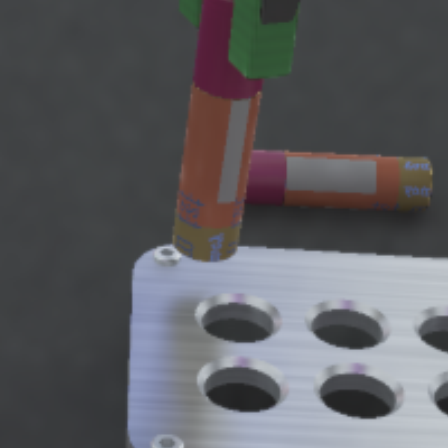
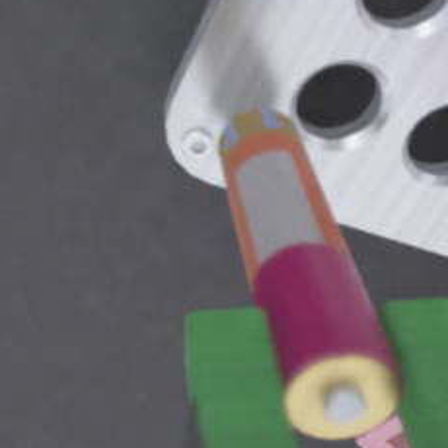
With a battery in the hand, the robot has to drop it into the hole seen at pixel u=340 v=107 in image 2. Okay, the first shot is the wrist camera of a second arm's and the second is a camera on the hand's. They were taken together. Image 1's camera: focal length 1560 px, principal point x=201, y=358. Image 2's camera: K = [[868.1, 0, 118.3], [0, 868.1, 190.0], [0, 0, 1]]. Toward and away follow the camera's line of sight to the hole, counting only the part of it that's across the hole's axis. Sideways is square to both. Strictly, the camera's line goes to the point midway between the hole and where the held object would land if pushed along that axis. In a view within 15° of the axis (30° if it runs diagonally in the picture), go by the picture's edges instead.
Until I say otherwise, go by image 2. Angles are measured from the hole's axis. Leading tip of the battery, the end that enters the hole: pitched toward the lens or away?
Away

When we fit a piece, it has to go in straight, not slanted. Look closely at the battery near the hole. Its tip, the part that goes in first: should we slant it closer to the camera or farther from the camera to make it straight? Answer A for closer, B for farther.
A

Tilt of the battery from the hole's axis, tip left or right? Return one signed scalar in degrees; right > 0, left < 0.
-1

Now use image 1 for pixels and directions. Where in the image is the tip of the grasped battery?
x=204, y=246

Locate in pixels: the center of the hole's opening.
x=238, y=317

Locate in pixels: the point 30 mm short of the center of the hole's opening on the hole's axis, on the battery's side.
x=258, y=149

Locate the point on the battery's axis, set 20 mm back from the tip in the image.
x=220, y=135

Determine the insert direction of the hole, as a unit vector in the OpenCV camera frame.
[-0.08, 0.81, 0.59]

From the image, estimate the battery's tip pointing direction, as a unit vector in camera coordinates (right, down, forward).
[-0.12, 0.81, 0.57]

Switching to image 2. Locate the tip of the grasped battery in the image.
x=257, y=143

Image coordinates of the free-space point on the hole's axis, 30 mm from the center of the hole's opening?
x=410, y=248

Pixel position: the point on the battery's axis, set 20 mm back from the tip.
x=287, y=234

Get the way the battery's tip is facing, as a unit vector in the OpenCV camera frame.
[-0.03, -0.53, 0.84]

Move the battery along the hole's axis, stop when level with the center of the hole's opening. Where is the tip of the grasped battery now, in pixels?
x=250, y=119

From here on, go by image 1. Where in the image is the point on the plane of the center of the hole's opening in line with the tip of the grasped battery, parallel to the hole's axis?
x=201, y=278

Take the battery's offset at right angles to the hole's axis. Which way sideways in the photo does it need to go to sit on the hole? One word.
right

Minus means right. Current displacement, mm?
6.7 mm
